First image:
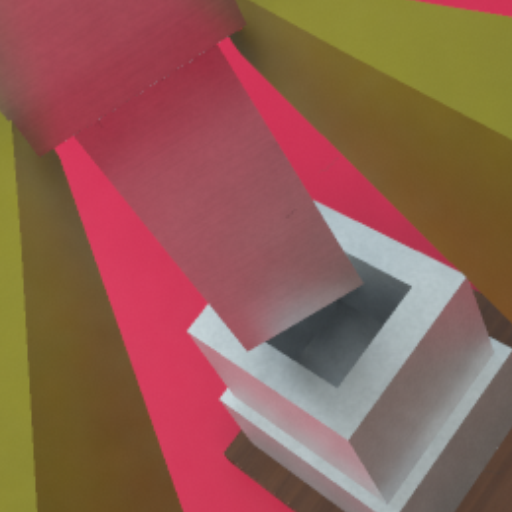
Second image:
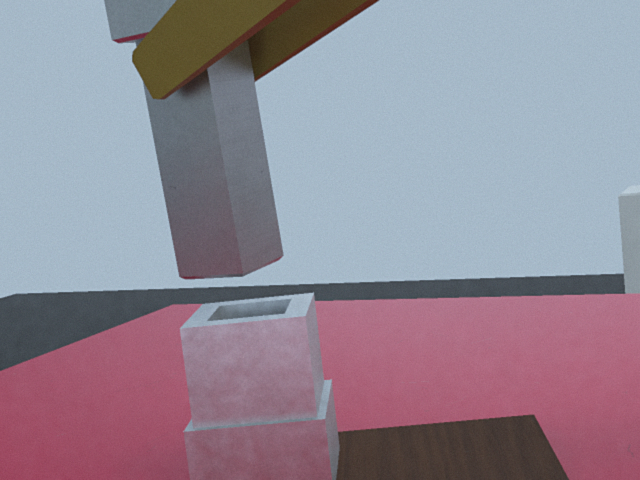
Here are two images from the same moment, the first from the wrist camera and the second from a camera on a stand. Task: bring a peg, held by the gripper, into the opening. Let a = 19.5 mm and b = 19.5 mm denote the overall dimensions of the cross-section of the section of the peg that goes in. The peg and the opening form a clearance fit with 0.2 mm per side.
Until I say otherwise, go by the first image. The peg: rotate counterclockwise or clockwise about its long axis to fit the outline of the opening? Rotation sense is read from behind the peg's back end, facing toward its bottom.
counterclockwise
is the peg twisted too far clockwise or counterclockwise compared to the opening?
clockwise
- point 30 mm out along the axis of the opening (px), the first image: (264, 202)
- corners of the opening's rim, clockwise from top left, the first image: (304, 230), (412, 286), (337, 388), (233, 321)
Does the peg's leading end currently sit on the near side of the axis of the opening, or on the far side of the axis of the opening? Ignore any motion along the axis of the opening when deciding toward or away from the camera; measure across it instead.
far side
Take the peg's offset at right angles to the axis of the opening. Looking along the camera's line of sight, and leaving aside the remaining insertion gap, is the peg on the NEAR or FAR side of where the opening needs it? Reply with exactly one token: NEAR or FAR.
FAR
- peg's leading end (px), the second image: (232, 269)
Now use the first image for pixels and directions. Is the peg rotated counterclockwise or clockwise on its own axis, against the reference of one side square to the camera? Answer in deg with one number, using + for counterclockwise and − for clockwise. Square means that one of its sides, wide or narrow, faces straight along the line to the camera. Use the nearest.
-2
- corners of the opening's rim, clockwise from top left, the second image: (219, 305), (291, 298), (284, 313), (206, 321)
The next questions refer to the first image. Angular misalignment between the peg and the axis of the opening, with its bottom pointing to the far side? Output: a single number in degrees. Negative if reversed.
-1
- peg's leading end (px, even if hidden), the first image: (275, 272)
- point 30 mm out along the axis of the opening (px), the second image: (236, 194)
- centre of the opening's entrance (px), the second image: (250, 309)
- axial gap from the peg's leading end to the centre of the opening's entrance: 11 mm
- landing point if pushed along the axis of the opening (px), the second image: (238, 312)
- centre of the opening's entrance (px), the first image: (320, 304)
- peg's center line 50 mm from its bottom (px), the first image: (139, 78)
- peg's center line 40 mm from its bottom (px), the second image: (205, 114)
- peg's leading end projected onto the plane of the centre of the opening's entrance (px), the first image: (296, 307)
